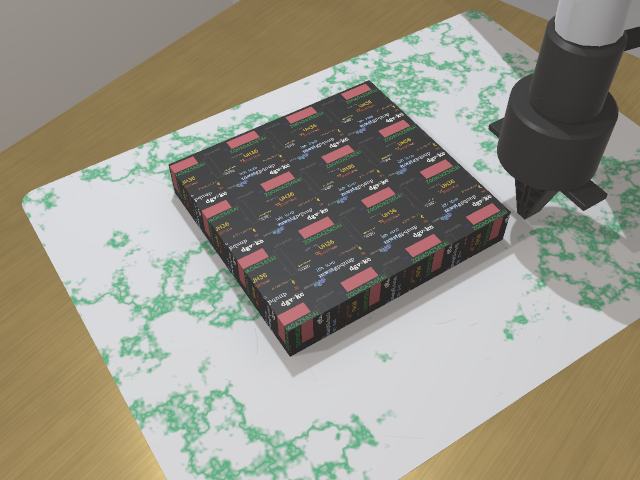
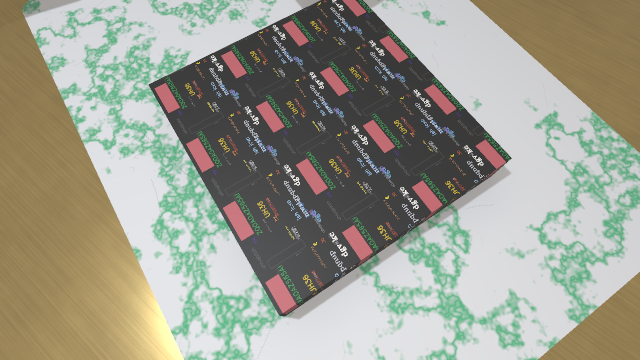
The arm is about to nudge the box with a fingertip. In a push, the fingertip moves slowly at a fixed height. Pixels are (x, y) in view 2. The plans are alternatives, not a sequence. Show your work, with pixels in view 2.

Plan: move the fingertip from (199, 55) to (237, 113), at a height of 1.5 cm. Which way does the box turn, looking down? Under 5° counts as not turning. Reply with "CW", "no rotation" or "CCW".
Center of mass: (321, 130)
Looking along the push, its line passes 4.8 cm right of the center of mass.
Pushing on the right turns it counterclockwise.
Answer: CCW

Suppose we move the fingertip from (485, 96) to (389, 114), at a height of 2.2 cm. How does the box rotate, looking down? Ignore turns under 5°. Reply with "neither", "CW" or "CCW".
Center of mass: (321, 130)
The line of the push goes through the center of mass.
That leaves almost no lever to turn it.
Answer: neither

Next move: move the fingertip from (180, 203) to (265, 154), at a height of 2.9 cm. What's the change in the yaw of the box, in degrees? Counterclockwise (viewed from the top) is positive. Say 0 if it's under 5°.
Center of mass: (321, 130)
The line of the push goes through the center of mass.
That leaves almost no lever to turn it.
Answer: 0
